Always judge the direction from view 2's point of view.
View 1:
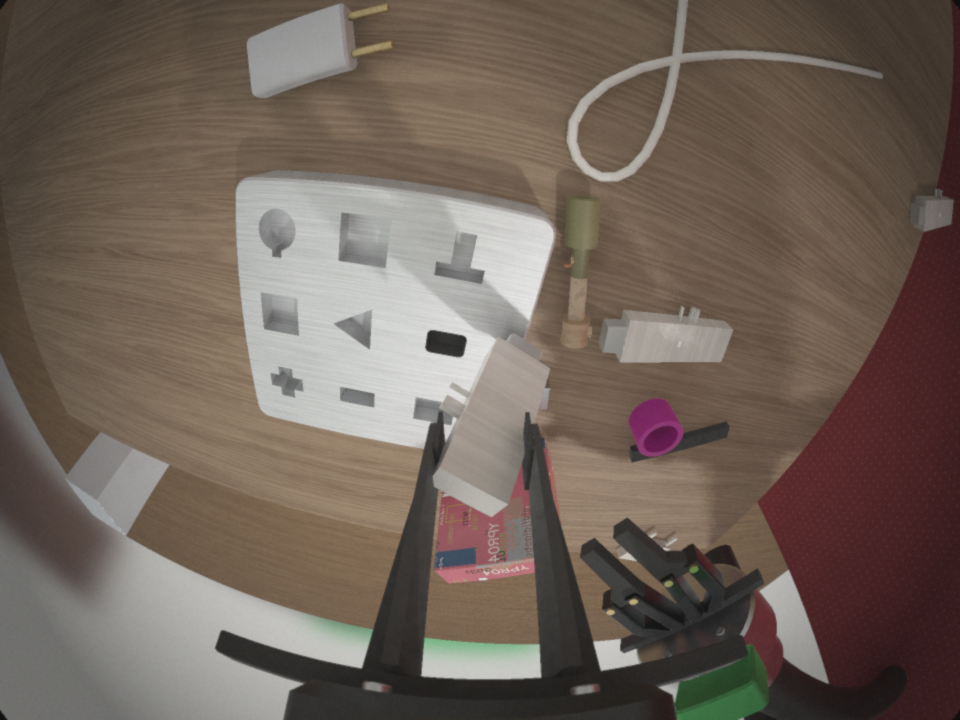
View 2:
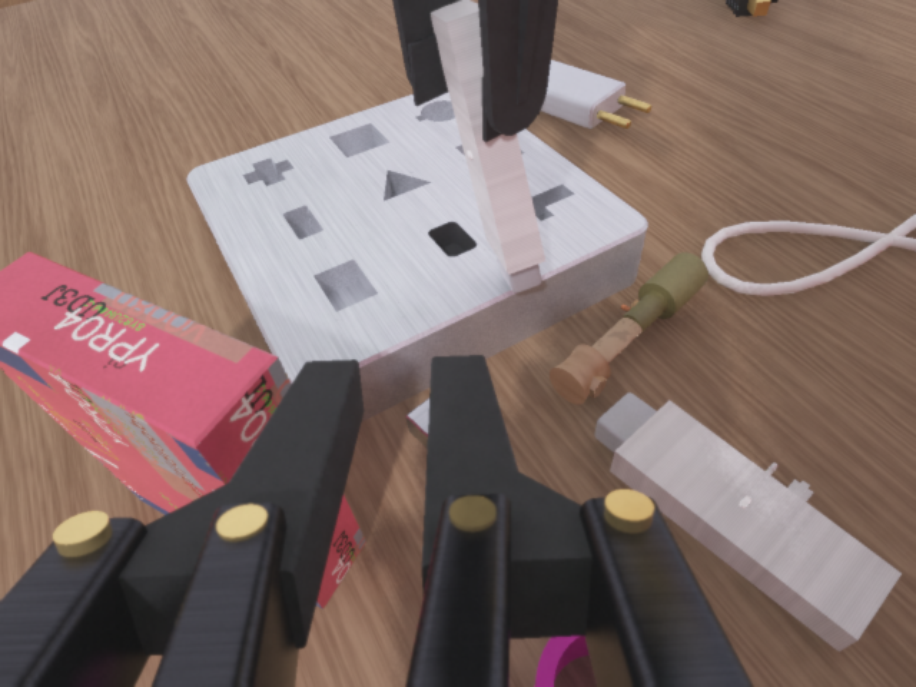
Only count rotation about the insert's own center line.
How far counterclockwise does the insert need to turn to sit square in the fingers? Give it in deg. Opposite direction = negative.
+27
